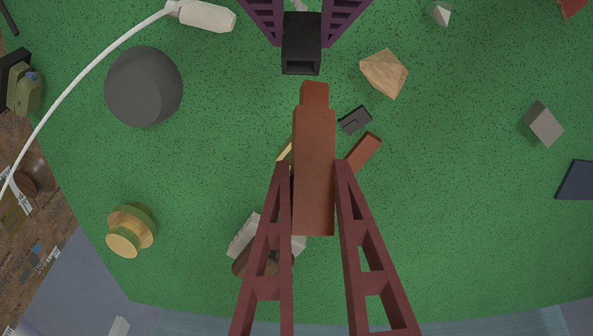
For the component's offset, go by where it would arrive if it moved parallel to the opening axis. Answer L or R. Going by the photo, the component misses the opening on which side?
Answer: R

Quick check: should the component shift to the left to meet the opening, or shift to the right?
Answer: It should shift to the left.

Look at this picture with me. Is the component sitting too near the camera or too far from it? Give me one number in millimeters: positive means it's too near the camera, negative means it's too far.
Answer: -2 mm

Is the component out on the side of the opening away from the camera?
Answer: Yes

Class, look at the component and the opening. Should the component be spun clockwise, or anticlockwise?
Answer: anticlockwise

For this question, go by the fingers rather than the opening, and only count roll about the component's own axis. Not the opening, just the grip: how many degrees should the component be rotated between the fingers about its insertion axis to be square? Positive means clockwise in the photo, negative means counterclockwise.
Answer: -12°
